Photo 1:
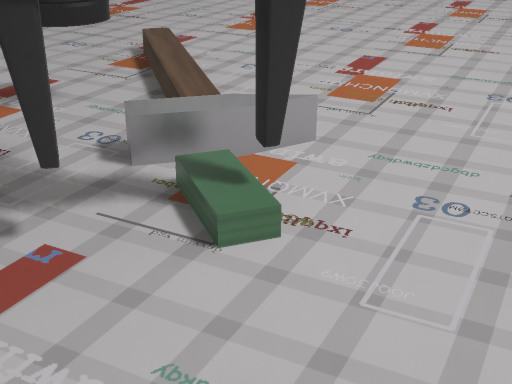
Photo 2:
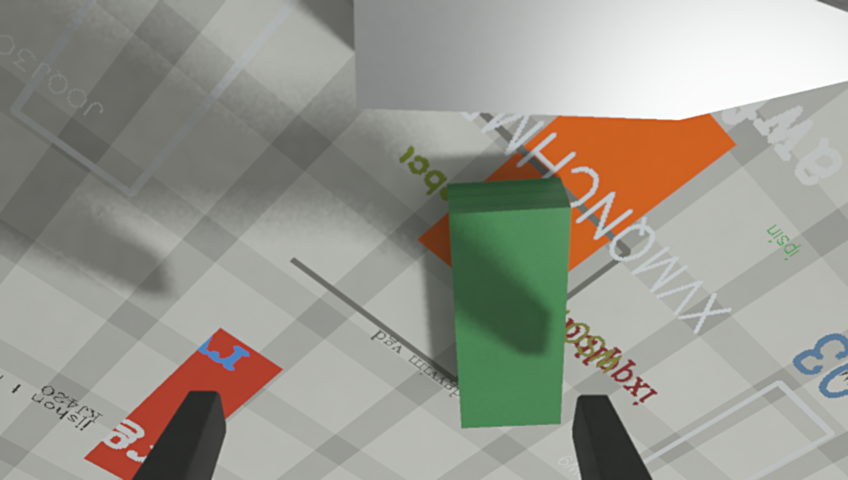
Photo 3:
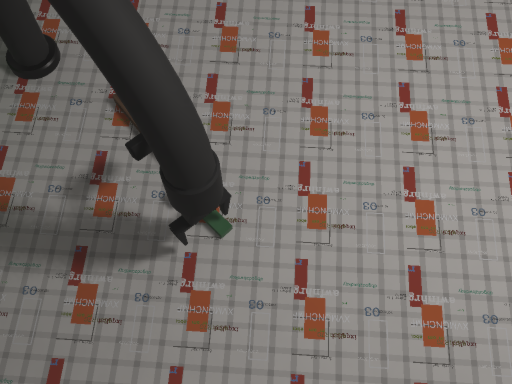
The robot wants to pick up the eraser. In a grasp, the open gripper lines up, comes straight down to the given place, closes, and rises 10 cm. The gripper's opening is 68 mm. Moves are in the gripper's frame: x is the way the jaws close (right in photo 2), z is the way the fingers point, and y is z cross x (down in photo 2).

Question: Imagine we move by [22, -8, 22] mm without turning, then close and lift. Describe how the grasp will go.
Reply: It's held firmly, and lifts cleanly.

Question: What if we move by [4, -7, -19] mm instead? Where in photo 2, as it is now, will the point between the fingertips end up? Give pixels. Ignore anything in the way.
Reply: [418, 465]
